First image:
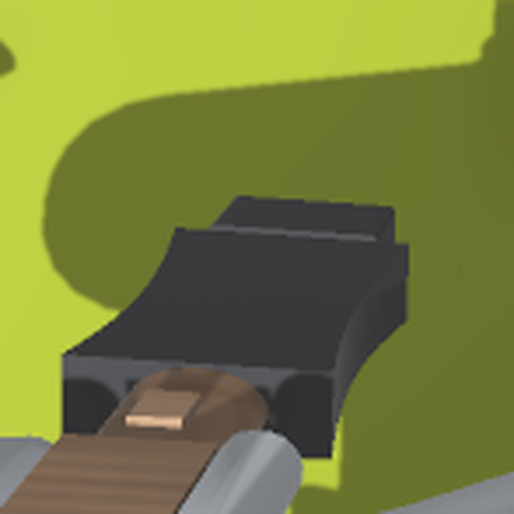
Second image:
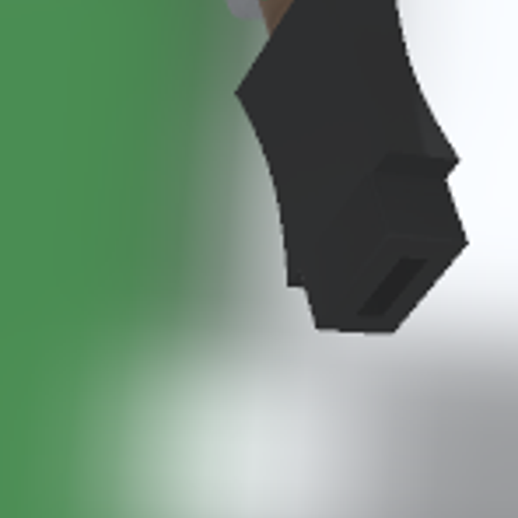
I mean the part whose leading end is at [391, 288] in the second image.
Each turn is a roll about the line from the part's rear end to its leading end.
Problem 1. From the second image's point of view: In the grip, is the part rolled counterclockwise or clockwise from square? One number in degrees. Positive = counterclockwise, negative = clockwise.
+6
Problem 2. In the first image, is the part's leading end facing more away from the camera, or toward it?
away
